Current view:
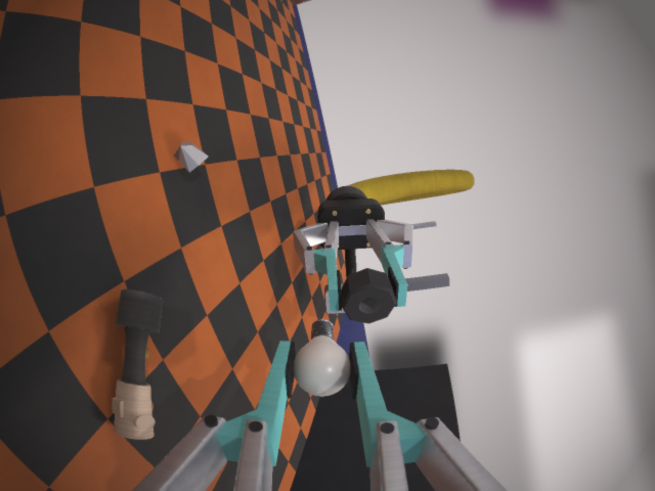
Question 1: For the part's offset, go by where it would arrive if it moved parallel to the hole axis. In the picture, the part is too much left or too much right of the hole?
Too much left
